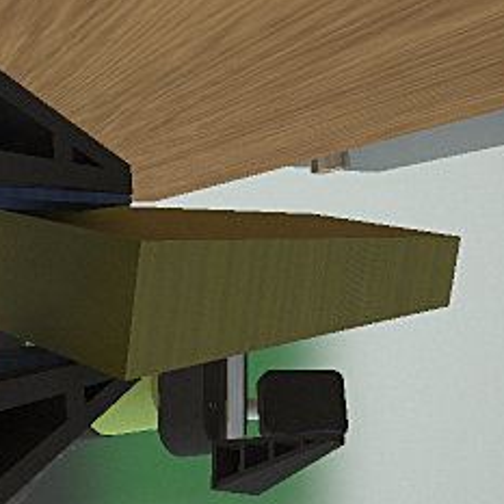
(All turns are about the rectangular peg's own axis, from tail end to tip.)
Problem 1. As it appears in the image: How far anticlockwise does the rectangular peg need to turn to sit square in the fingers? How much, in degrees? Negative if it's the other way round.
13
